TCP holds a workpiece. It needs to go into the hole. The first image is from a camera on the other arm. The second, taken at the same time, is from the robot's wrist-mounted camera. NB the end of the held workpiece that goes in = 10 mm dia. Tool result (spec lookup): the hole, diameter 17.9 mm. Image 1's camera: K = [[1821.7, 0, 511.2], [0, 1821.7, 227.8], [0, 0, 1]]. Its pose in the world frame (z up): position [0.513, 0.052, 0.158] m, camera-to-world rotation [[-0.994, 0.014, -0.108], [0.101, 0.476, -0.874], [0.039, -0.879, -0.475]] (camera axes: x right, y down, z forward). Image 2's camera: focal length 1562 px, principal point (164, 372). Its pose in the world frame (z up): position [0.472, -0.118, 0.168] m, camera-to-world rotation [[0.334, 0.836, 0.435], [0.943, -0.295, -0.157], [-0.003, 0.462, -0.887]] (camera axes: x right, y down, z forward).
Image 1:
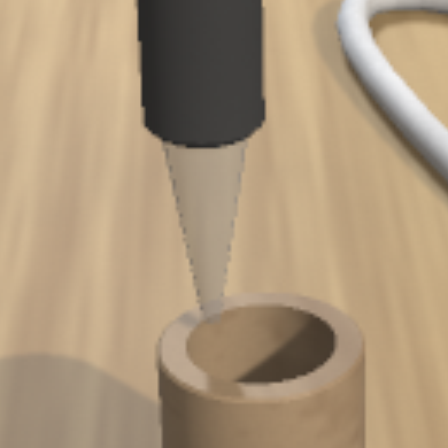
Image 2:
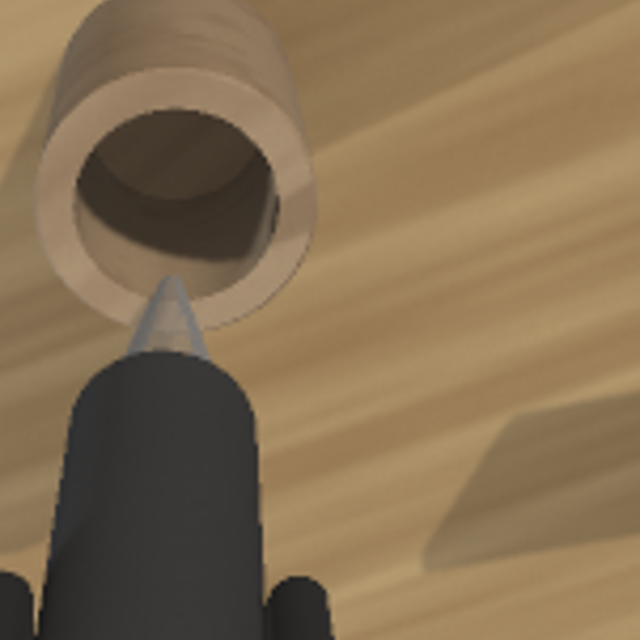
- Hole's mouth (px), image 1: (261, 342)
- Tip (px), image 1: (211, 319)
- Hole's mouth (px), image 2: (176, 208)
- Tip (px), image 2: (171, 285)
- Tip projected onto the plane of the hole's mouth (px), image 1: (211, 332)
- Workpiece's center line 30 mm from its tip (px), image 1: (202, 87)
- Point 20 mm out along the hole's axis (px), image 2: (177, 306)
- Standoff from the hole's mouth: 2 mm
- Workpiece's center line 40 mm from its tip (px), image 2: (157, 540)
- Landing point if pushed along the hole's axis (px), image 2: (171, 276)
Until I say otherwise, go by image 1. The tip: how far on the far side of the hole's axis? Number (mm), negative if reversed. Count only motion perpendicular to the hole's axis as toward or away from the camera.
+3
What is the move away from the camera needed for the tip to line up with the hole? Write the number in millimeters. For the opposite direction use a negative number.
-3
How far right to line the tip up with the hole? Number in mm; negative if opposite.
+6
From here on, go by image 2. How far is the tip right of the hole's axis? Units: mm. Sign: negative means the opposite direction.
0
